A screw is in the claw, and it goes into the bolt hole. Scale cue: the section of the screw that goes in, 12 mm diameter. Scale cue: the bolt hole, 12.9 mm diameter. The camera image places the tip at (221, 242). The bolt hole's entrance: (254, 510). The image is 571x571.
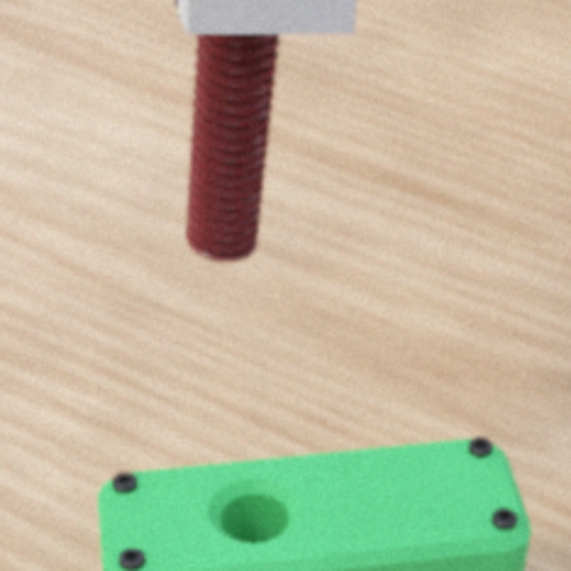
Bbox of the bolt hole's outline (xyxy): [218, 486, 289, 535]
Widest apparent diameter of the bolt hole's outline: 71 px
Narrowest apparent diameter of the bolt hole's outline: 49 px
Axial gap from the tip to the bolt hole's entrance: 42.5 mm
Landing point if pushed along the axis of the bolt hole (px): (237, 443)
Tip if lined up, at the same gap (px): (240, 310)

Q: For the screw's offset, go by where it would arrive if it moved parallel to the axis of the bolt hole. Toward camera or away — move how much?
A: 18.3 mm toward the camera.

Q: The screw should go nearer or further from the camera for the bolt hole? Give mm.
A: Nearer, 18.3 mm.

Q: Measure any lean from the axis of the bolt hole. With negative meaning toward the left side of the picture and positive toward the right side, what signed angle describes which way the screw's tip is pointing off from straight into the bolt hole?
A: -8°

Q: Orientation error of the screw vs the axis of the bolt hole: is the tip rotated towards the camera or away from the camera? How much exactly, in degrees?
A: 1° away

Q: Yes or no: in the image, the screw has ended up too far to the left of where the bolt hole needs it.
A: Yes

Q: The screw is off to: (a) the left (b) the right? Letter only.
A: a
